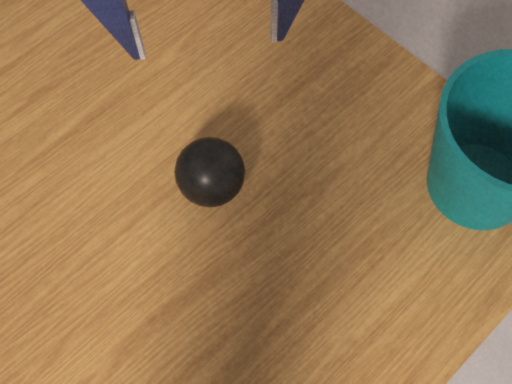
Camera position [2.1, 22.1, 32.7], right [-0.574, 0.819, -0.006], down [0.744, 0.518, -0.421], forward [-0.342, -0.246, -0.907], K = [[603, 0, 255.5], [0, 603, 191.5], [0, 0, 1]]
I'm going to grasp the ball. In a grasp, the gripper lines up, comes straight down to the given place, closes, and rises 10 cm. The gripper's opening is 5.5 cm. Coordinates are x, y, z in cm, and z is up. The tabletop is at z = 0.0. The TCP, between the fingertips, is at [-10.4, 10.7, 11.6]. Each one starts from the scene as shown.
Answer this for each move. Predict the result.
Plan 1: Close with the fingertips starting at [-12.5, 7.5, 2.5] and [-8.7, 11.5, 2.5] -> A finger hits the ball on the way in.
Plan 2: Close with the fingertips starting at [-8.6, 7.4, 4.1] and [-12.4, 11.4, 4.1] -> The fingers miss it, and close on air.
